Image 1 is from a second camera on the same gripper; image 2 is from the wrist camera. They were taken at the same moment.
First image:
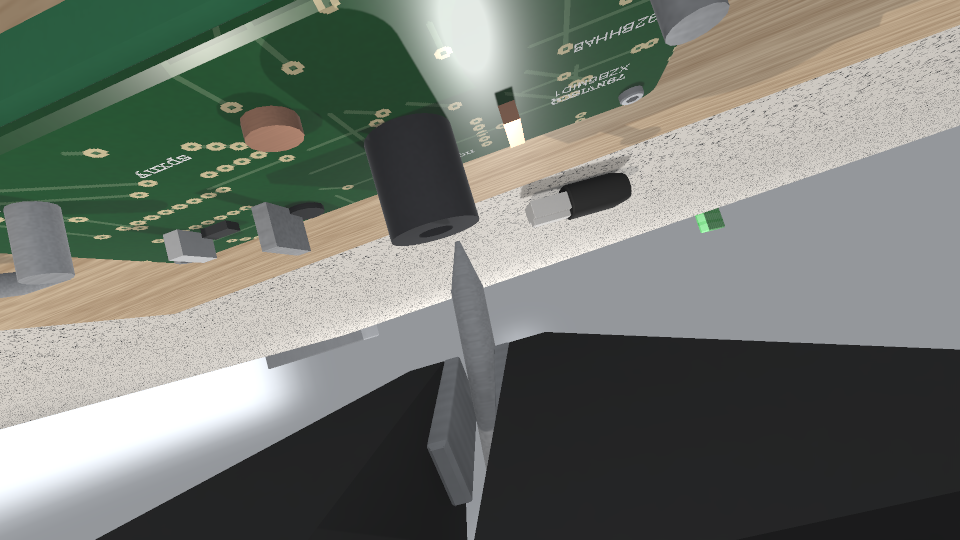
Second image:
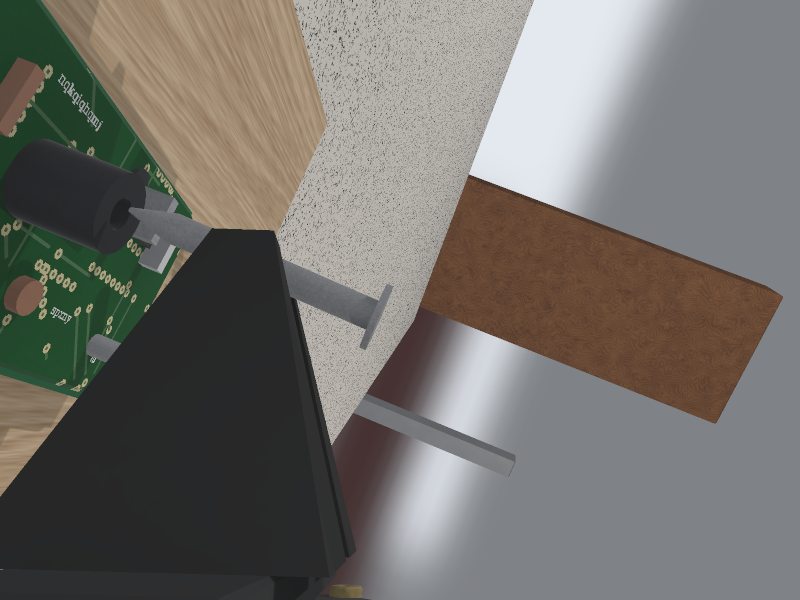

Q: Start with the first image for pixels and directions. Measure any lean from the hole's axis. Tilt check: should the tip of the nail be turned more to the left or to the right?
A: left
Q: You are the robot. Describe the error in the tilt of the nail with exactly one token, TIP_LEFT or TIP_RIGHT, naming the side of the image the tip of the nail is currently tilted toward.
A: TIP_RIGHT
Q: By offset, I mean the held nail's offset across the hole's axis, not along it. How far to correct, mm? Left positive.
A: 2.6 mm
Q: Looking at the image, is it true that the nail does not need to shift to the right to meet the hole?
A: Yes
